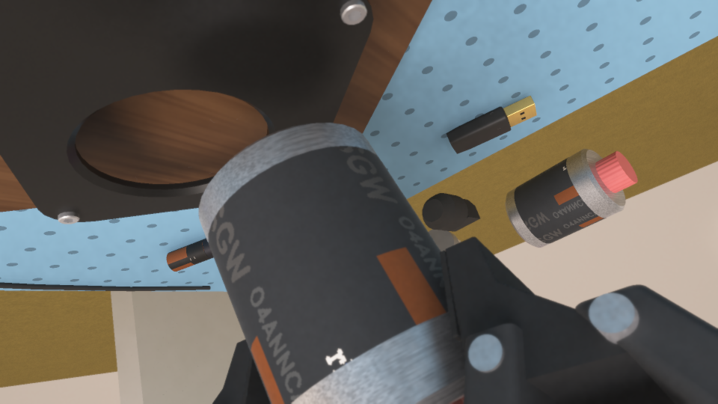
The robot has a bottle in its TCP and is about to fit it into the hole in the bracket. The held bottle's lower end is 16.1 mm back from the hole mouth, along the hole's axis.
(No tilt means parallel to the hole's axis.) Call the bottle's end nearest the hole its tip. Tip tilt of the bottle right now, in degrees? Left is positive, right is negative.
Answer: +10°
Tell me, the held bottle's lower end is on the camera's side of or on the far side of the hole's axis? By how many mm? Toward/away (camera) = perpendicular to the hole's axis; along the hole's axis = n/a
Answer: Camera's side, 5.3 mm
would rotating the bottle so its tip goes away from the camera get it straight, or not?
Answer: no
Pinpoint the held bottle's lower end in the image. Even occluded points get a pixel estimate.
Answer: (287, 183)
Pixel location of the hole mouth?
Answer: (180, 152)
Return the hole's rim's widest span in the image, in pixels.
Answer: 195 px
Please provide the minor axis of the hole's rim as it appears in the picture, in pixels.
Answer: 98 px
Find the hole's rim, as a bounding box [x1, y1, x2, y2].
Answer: [75, 94, 270, 194]
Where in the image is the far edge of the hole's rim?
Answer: (195, 191)
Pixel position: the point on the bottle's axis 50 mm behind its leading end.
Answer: (396, 393)
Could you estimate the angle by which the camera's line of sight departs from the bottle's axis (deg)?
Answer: 57 degrees
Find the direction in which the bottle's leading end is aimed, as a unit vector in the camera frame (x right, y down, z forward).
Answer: [-0.46, -0.77, 0.45]
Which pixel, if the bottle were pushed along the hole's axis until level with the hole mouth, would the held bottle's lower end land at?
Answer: (272, 124)
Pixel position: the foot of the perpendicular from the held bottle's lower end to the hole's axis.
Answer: (190, 212)
